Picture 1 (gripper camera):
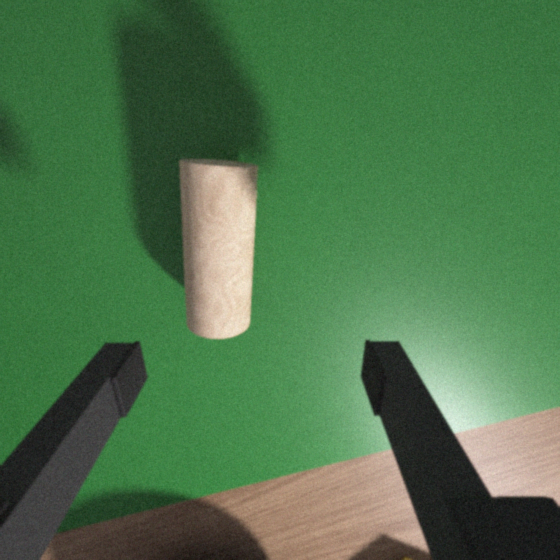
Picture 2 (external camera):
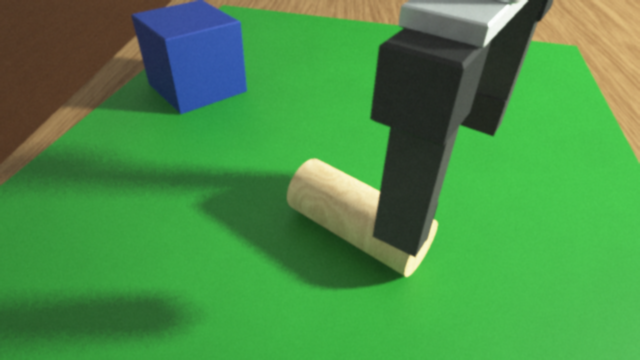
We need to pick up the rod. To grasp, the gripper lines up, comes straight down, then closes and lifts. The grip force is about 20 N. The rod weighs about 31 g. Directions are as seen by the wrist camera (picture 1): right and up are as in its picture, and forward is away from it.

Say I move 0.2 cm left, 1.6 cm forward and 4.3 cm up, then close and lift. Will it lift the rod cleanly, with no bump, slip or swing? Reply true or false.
true

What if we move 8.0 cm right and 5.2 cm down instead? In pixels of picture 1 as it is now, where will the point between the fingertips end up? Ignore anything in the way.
[459, 492]

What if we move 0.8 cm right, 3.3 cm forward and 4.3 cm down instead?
[276, 428]

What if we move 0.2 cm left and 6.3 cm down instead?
[247, 520]

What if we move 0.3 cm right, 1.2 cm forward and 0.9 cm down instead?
[263, 372]

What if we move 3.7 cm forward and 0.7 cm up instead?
[259, 326]
